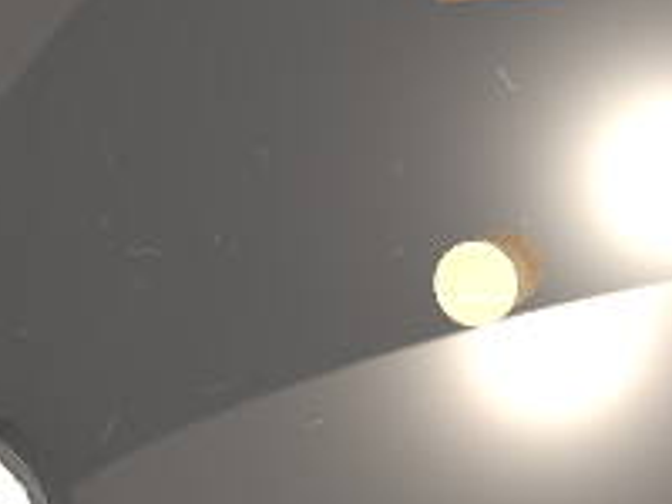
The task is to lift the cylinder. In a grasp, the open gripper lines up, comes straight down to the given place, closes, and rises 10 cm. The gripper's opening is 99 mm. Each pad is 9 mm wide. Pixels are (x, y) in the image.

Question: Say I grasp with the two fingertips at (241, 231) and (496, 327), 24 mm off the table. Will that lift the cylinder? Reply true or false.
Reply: false
